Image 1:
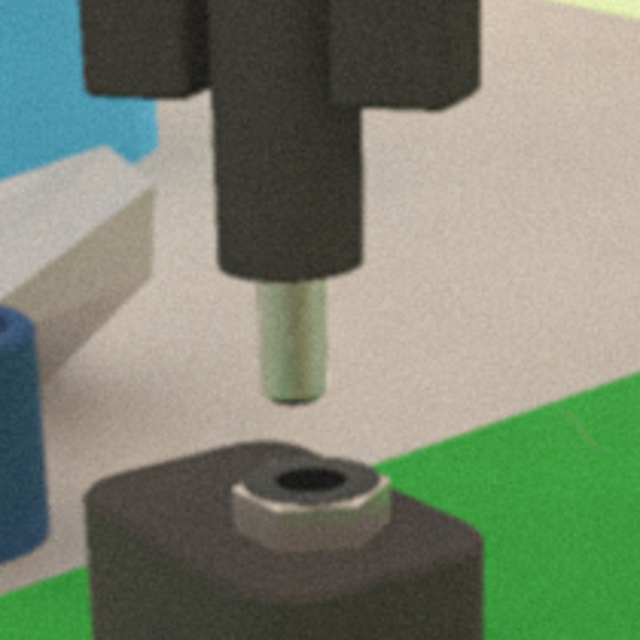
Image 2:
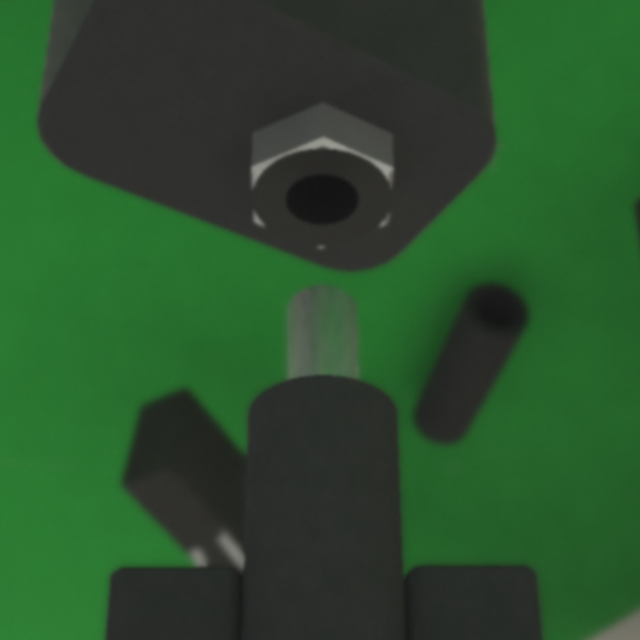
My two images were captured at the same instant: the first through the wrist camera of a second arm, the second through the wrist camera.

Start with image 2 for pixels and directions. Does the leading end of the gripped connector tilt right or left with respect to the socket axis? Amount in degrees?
0.0°
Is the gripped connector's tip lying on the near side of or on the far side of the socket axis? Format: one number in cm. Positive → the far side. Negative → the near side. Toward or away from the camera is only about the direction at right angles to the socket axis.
0.3
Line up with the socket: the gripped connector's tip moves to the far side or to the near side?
near side
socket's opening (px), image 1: (311, 480)
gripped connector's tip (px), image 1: (294, 398)
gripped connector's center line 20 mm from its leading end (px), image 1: (287, 147)
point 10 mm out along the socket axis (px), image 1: (308, 363)
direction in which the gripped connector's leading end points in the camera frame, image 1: [0.07, 0.91, 0.41]
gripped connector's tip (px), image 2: (322, 299)
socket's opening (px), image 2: (322, 199)
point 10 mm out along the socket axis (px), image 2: (322, 299)
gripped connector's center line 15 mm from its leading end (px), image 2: (323, 462)
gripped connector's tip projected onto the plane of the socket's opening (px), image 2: (321, 222)
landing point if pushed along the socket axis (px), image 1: (296, 491)
